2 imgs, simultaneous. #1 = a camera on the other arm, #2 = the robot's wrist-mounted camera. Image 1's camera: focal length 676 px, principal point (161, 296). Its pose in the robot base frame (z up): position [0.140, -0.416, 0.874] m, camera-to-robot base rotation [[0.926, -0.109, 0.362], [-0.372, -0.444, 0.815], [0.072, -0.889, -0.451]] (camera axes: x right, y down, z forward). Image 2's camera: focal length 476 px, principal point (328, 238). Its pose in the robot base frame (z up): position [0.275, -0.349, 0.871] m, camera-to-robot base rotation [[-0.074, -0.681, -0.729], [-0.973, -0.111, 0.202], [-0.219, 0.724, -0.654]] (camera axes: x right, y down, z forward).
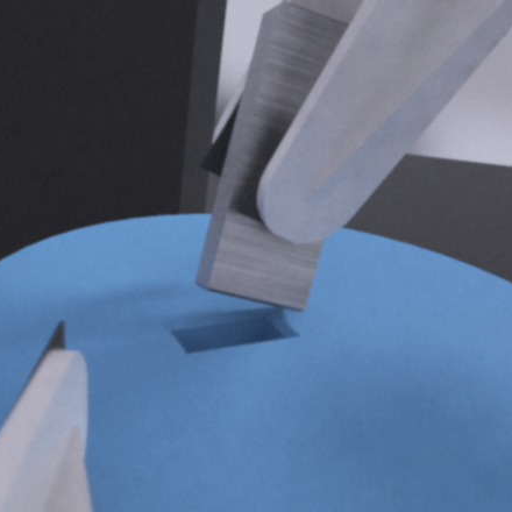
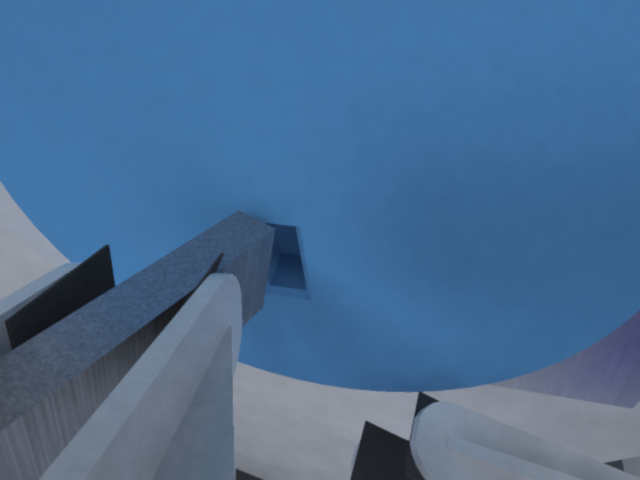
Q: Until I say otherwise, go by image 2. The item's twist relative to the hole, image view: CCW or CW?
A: CW
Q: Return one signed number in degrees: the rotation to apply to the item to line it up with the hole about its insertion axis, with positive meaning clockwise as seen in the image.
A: -10
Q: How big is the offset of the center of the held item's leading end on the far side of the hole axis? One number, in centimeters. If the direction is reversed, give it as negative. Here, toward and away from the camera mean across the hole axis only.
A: -0.34
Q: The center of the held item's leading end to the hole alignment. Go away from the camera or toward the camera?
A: Away
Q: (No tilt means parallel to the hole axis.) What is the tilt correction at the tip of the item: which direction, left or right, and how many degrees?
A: Left, 21°
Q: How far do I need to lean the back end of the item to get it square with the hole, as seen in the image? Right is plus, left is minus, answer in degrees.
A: 21°
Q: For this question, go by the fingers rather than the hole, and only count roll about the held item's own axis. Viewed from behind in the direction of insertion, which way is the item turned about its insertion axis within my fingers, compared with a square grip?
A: Clockwise
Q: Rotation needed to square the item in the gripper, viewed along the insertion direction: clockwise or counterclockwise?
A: Counterclockwise
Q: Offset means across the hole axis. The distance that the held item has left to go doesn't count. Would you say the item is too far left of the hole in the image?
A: Yes
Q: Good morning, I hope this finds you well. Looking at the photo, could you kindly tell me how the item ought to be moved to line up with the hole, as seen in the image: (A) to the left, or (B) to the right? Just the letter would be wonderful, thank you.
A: B
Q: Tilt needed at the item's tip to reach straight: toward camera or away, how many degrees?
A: Toward, 10°
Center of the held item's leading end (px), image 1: (248, 299)
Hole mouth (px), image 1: (230, 328)
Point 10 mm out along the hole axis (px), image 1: (236, 281)
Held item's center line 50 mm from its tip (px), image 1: (315, 43)
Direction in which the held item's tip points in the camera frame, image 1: [-0.24, 0.97, 0.09]
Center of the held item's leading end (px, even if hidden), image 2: (253, 259)
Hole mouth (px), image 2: (279, 263)
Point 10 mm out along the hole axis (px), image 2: (264, 301)
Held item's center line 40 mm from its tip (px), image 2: (77, 396)
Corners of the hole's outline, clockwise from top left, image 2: (249, 226), (293, 231), (305, 295), (267, 290)
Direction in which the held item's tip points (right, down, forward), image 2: [0.48, -0.43, 0.76]
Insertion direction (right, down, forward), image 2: [0.22, -0.72, 0.65]
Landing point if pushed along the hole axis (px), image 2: (259, 245)
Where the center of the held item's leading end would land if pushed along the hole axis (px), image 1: (245, 317)
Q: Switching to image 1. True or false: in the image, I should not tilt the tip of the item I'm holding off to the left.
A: True
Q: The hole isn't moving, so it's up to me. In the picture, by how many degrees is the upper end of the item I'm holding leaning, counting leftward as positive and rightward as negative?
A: -7°
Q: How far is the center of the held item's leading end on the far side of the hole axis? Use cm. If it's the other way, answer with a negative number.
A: 0.56
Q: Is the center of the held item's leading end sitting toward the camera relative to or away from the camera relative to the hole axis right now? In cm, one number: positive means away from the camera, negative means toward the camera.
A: 0.56
